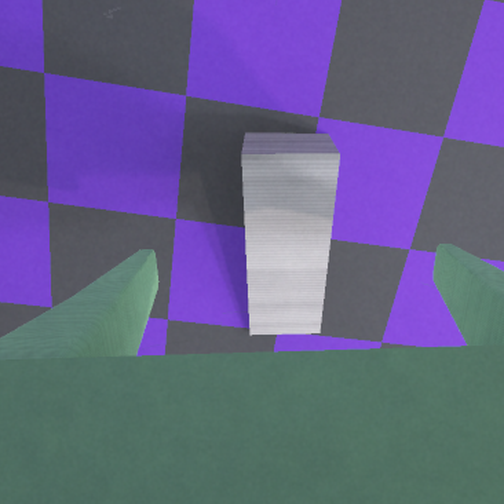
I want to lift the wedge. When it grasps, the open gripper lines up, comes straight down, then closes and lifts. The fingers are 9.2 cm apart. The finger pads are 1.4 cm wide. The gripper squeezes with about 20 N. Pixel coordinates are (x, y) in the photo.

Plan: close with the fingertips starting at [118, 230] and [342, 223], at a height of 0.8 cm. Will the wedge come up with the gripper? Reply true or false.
true
